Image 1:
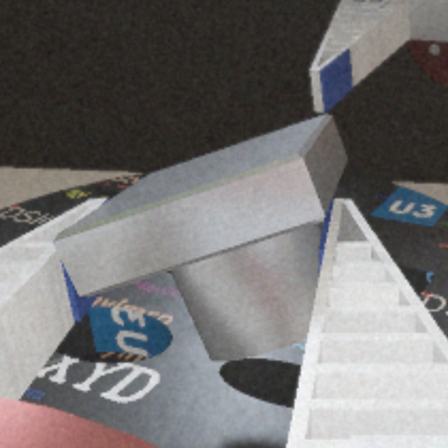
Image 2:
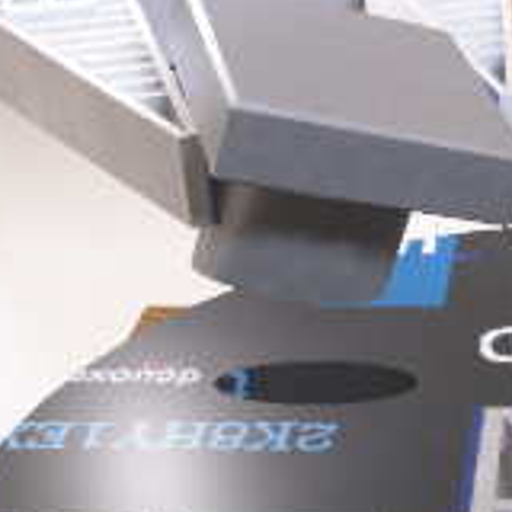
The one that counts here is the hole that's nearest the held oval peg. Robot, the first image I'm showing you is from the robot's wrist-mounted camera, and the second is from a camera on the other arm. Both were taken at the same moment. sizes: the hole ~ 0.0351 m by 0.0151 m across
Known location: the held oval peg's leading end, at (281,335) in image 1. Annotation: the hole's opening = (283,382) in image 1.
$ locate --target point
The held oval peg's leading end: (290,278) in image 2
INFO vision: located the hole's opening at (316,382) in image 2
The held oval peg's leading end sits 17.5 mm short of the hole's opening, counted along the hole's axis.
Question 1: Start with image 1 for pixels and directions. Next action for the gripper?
Tilt the held oval peg's rear end 17° right and 12° closer to the camera, pivoting on its bottom. Twist it 22° clockwise, as seen from its rear end. Shift the held oval peg 6.0 mm farther from the camera. Then slide it straight in.
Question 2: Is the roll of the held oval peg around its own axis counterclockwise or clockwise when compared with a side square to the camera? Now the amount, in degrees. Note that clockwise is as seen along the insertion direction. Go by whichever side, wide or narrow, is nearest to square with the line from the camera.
Clockwise, 19°
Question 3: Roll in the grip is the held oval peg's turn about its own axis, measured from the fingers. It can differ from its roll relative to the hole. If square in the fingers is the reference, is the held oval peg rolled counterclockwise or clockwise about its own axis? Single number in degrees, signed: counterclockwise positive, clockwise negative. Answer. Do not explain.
-1
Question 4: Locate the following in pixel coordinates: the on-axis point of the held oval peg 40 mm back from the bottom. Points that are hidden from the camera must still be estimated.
(211,167)
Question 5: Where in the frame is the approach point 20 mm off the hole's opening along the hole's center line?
(278,311)
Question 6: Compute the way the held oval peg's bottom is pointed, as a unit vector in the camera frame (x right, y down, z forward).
[0.32, 0.91, 0.25]
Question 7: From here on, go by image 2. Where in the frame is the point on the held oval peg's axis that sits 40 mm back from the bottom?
(355,63)
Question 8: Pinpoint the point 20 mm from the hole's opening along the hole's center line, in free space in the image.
(304,278)
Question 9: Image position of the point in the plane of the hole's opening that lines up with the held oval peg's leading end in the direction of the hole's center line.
(300,368)
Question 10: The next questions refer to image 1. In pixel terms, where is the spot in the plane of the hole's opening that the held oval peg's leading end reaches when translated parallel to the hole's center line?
(286,399)
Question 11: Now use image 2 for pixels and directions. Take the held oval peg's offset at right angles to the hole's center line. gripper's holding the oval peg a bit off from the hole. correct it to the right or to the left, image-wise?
to the right
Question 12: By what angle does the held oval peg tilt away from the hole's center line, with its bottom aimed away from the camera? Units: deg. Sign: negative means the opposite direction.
5
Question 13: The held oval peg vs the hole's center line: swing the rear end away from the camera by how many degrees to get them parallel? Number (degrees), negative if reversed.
5
